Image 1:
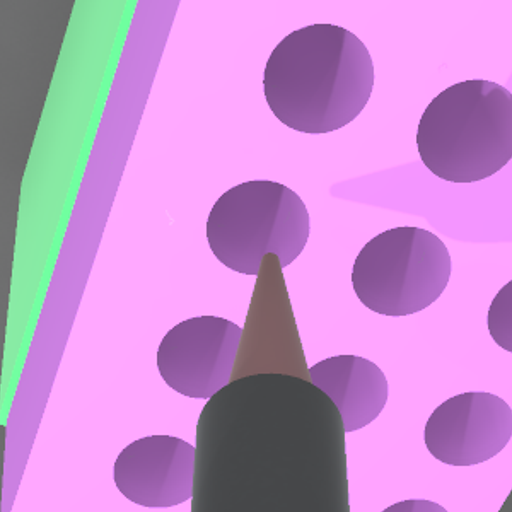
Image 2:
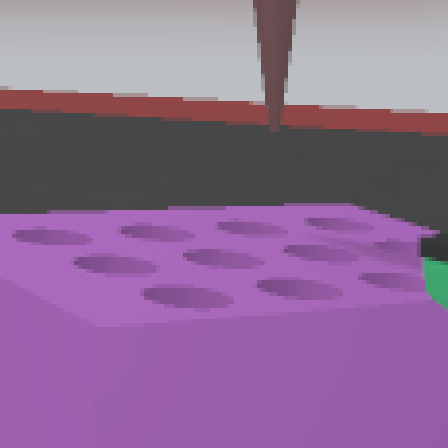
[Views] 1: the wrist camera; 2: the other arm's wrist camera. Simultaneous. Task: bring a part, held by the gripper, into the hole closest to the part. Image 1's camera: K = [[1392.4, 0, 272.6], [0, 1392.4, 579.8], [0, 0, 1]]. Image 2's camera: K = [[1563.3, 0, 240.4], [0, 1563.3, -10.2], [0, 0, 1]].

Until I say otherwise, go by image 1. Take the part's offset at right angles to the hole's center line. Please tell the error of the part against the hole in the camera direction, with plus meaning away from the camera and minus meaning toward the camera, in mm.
-5.3 mm
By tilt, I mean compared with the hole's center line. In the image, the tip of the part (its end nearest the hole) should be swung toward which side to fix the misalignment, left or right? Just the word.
left
